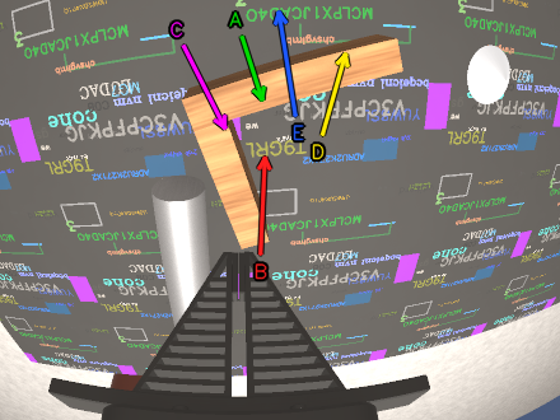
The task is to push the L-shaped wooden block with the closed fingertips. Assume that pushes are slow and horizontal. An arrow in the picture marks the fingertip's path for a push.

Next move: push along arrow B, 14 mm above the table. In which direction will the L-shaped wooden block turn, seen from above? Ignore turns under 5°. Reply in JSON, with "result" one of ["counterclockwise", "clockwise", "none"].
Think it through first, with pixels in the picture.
The push goes from (260, 253) to (264, 158).
In the picture, it goes mostly up.
The center of mass is at (267, 121).
The push's line passes through the center of mass.
Pushing up, through the center of mass, slides it with almost no turn.
Answer: {"result": "none"}
